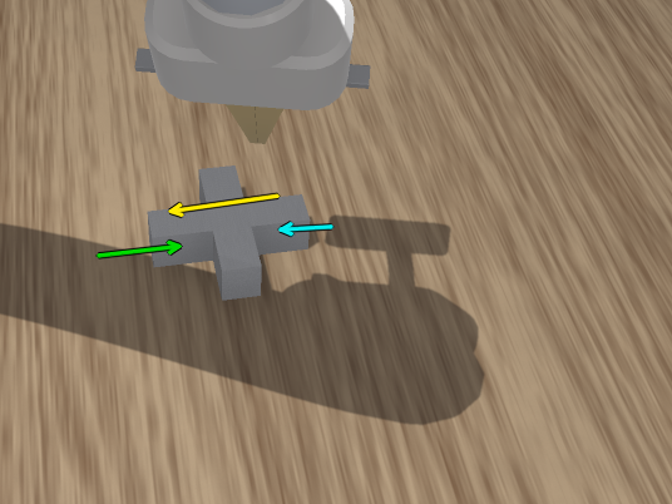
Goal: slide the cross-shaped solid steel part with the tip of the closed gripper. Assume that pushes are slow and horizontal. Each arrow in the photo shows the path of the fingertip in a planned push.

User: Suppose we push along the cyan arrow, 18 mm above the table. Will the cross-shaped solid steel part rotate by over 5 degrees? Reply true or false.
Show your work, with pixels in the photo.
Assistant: The push goes from (331, 226) to (281, 229).
In the photo, it goes mostly left.
The center of mass is at (228, 230).
The push's line passes through the center of mass.
Pushing left, through the center of mass, slides it with almost no turn.
Answer: false
